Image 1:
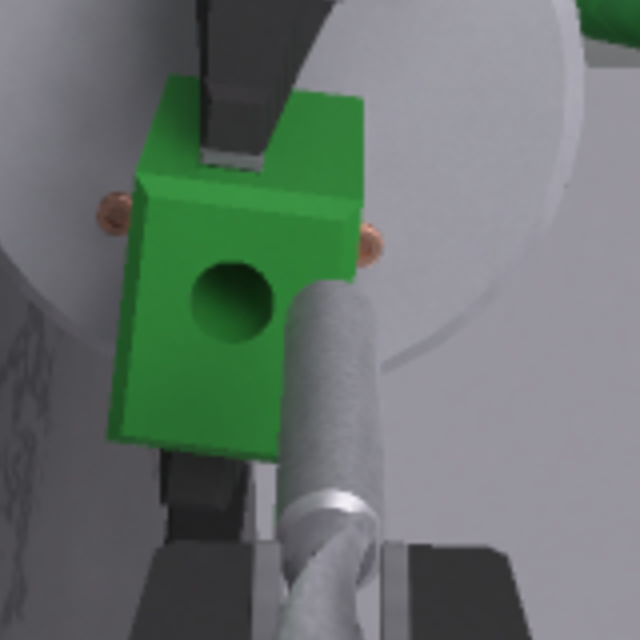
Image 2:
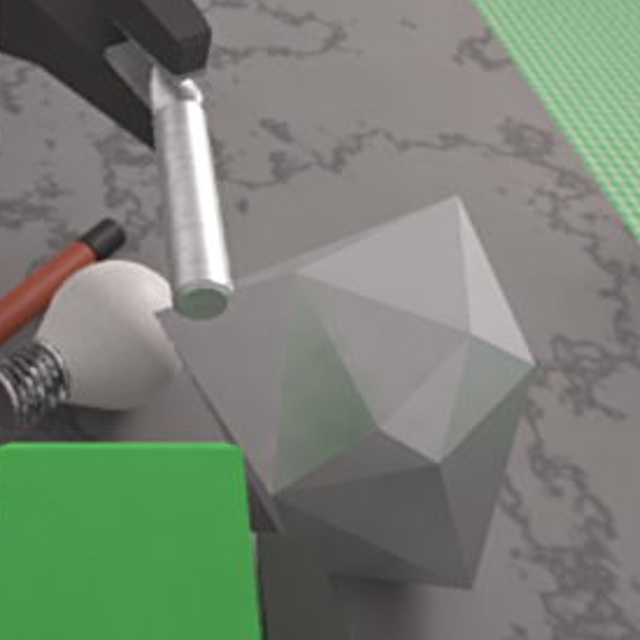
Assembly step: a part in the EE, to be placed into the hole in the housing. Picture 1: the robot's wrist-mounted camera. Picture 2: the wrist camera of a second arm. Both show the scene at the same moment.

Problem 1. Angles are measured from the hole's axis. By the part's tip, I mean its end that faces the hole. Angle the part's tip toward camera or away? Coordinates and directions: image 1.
away

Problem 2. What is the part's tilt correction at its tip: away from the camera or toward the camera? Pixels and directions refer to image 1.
The tip needs 2.8° away from the camera.

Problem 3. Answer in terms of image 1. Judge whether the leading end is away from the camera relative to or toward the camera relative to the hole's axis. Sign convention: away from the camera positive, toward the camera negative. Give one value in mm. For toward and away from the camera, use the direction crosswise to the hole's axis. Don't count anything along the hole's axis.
-6.9

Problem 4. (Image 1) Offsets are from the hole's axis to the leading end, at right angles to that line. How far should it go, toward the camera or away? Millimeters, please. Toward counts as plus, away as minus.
-6.9 mm
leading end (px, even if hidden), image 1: (331, 318)
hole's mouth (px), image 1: (232, 302)
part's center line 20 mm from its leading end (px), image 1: (330, 461)
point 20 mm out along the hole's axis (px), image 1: (213, 411)
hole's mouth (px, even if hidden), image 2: (140, 493)
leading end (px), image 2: (203, 304)
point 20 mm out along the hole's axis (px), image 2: (138, 331)
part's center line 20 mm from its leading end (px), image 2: (185, 172)
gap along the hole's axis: 17.4 mm
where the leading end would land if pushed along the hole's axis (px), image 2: (213, 447)
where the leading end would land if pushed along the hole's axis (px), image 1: (335, 232)

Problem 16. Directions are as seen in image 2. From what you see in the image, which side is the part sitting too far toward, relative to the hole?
The right

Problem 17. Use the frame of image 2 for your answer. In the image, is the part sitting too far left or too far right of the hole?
Right

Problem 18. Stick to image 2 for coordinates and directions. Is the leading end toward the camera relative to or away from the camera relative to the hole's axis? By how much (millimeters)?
7.4 mm toward

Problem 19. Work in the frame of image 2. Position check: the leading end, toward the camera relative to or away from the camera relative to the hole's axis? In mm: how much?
7.4 mm toward
